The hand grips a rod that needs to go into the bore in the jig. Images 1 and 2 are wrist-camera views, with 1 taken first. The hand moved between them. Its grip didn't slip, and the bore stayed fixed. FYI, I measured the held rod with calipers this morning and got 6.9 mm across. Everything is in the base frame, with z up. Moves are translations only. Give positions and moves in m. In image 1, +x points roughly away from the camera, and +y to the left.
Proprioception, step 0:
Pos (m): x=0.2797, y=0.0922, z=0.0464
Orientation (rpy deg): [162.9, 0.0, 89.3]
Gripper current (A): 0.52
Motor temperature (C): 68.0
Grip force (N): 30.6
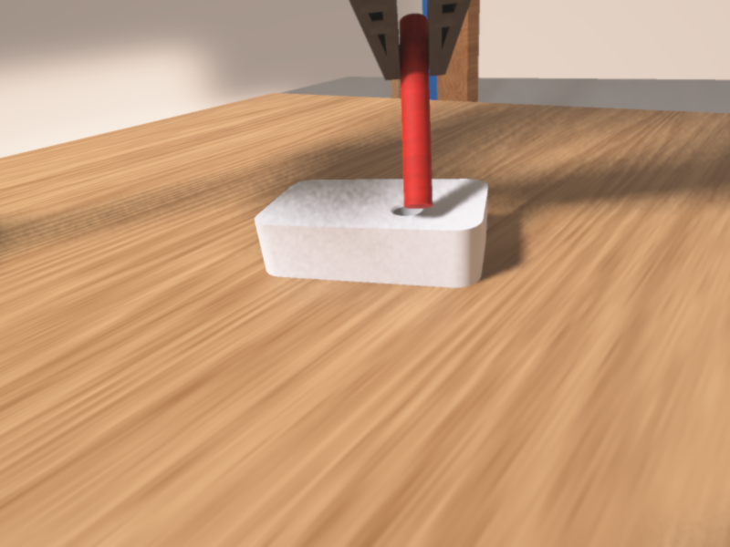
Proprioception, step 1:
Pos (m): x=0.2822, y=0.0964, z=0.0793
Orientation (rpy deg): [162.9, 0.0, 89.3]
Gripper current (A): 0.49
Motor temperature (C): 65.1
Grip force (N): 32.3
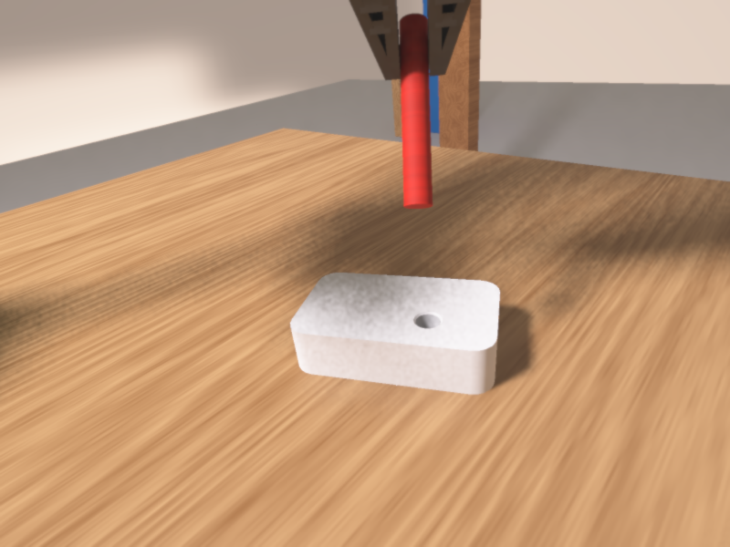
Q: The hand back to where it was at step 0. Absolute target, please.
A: x=0.2797, y=0.0922, z=0.0464
